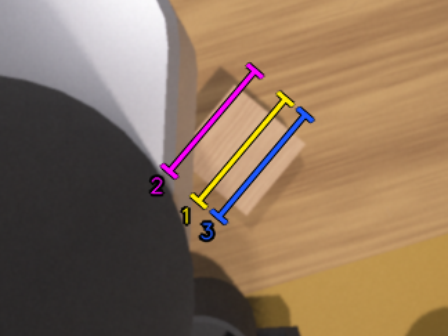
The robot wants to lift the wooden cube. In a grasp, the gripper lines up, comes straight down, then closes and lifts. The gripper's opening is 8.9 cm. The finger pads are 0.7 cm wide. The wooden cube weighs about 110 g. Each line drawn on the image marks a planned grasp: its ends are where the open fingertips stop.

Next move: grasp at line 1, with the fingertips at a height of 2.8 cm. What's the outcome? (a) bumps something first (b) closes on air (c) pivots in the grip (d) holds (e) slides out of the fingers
d
